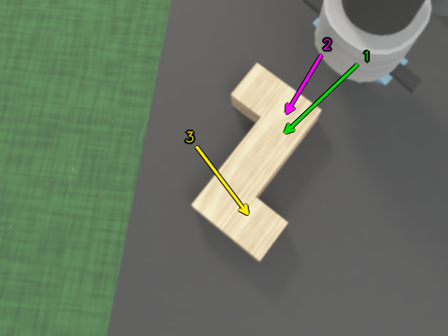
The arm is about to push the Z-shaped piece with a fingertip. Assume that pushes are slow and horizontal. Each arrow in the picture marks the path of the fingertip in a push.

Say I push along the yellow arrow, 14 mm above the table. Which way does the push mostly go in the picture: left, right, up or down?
down

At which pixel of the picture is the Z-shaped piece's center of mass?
(257, 159)

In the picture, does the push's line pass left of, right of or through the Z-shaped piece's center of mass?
Left of it

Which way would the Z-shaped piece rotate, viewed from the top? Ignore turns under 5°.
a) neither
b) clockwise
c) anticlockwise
c
